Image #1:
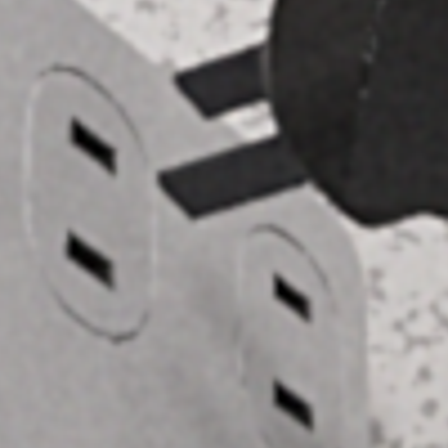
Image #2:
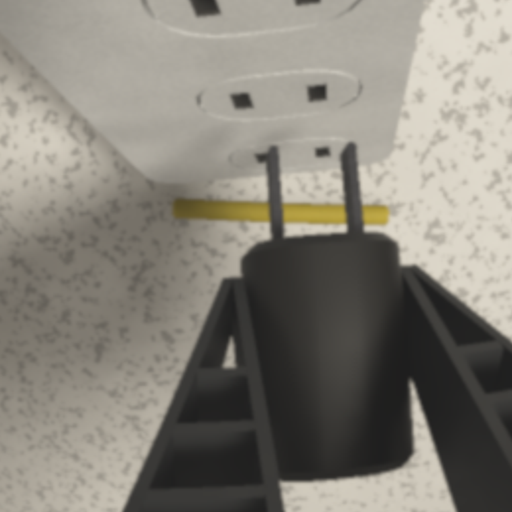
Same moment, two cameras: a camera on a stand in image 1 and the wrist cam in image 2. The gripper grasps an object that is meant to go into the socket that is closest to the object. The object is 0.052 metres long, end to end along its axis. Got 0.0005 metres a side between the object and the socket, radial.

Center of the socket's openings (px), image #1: (92, 202)
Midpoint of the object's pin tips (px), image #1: (179, 147)
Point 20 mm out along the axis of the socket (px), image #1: (268, 145)
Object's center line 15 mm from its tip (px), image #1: (314, 102)
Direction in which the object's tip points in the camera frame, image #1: [-0.79, 0.24, 0.56]
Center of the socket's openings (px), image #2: (279, 97)
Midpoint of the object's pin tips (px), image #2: (309, 148)
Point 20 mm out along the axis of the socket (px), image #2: (288, 215)
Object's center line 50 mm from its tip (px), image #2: (330, 456)
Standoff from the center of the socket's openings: 8.9 mm
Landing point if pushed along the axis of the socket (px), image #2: (305, 98)
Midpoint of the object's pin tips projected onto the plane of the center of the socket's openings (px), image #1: (103, 172)
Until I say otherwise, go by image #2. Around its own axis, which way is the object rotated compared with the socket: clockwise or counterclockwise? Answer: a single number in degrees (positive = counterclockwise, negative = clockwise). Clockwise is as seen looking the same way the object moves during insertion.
-11
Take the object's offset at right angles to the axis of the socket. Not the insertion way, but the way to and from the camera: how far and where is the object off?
1.5 mm too far from the camera
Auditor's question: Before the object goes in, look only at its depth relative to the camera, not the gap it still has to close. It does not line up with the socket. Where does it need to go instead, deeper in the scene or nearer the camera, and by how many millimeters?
Nearer the camera, 1.5 mm
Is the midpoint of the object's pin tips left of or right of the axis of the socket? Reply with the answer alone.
Right
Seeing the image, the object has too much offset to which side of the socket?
The right
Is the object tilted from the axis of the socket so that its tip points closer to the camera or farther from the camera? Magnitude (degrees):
0°
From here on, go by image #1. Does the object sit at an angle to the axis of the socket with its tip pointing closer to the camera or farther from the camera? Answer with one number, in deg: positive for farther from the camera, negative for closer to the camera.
0
